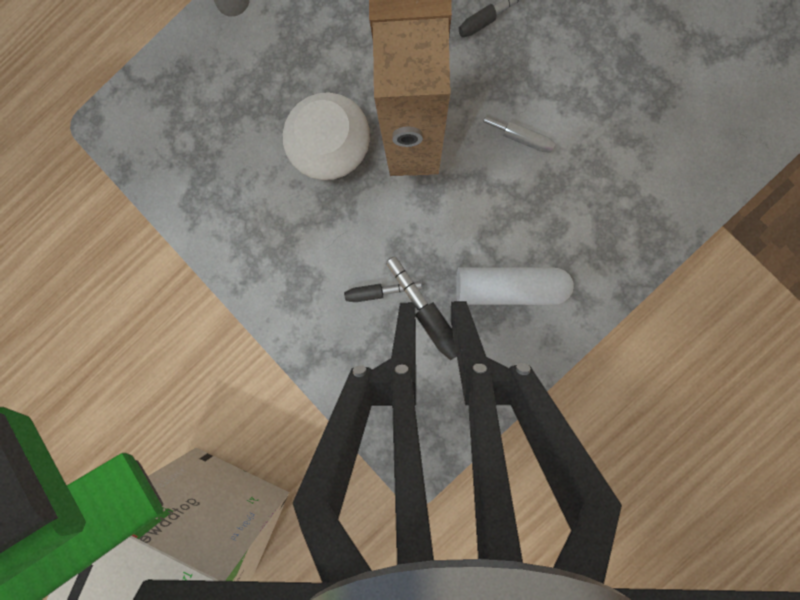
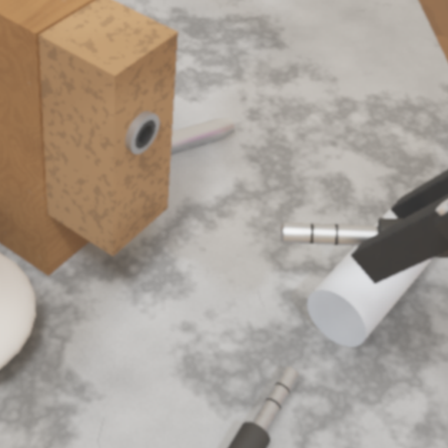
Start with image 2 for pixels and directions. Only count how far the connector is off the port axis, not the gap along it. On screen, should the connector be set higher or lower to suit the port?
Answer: higher

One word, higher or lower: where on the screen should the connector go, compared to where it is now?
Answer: higher

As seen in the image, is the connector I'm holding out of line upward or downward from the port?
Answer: downward

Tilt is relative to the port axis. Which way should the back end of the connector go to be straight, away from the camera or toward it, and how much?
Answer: Toward the camera, 20 degrees.

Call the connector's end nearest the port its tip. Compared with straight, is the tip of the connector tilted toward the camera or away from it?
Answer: The tip is tilted 20° toward the camera.

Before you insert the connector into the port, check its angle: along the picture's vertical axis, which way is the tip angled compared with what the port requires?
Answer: Down

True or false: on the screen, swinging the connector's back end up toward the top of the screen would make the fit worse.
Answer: True

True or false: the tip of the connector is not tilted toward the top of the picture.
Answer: True

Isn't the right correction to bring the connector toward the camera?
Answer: No

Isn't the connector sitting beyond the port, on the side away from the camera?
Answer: No

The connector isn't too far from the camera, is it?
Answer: No, it isn't.
